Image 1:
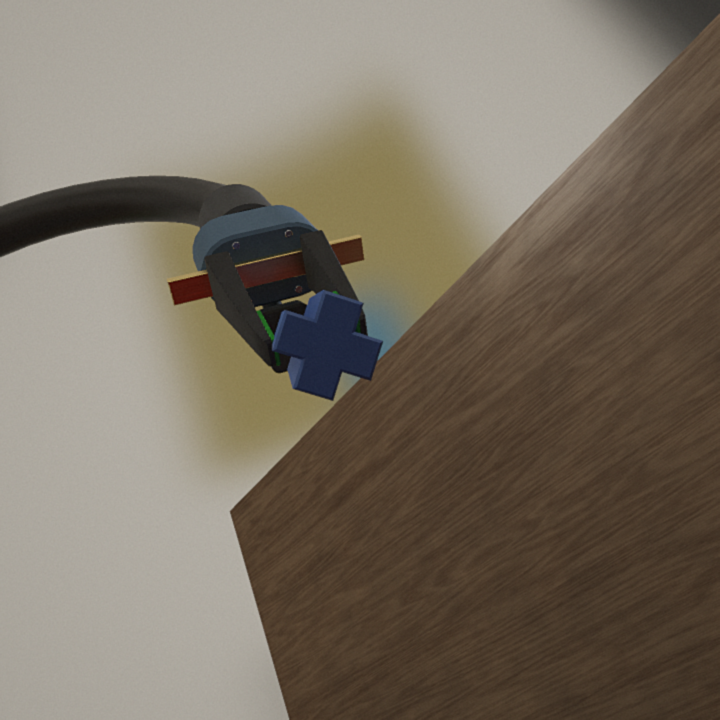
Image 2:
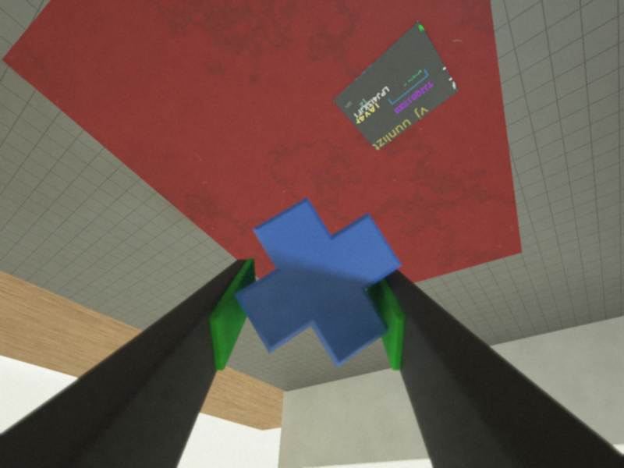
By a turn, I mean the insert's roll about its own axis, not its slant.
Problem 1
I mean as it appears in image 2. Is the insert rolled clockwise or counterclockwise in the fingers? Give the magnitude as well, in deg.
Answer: Counterclockwise, 32°
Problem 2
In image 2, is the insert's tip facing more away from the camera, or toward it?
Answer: Away
